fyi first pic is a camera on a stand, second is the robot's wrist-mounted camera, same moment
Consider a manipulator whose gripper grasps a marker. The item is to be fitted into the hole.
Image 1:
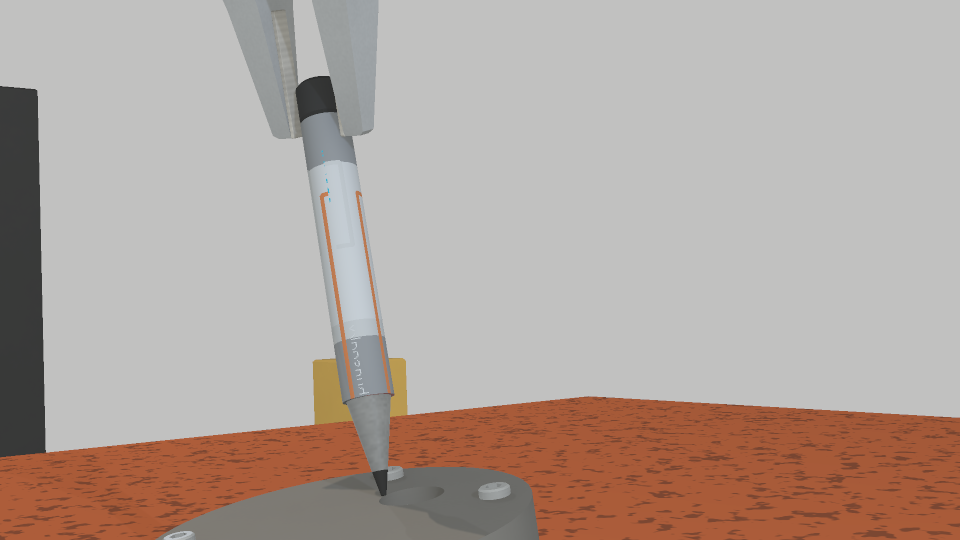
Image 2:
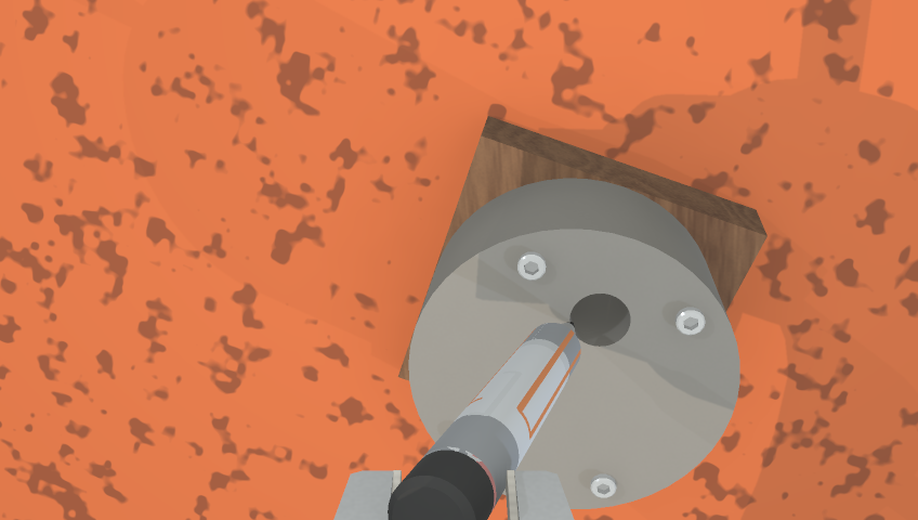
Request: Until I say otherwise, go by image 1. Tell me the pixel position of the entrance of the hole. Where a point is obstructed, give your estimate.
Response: [411, 495]

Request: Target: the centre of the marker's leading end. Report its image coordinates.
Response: [383, 495]

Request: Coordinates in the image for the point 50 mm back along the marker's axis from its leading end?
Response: [349, 277]

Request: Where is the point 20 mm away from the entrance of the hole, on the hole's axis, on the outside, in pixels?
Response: [397, 404]

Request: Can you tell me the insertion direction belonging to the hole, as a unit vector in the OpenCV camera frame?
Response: [0.15, 0.99, 0.05]

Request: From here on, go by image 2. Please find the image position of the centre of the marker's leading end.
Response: [571, 324]

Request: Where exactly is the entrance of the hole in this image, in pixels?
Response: [600, 320]

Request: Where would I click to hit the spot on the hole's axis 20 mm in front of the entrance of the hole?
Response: [603, 364]

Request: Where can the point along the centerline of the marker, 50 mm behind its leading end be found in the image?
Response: [522, 393]

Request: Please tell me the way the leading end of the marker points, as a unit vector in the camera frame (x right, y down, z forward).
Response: [0.32, -0.18, 0.93]

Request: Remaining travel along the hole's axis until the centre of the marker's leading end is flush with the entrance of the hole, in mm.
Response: 0.3 mm

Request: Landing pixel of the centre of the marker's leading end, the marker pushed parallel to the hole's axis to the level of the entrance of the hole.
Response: [571, 323]

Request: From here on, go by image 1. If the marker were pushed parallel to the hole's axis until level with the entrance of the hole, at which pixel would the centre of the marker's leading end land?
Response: [384, 497]

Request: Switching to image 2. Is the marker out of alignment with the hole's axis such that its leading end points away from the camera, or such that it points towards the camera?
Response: away

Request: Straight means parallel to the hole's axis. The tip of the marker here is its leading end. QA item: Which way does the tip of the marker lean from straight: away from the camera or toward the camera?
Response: The tip leans 14° away from the camera.

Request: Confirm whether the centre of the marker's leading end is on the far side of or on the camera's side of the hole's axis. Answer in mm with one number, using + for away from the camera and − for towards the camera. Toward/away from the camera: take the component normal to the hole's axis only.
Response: 0.6

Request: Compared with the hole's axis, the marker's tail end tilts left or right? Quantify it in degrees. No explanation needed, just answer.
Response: left, 10°

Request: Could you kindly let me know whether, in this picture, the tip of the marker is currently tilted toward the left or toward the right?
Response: The tip is tilted toward the right.
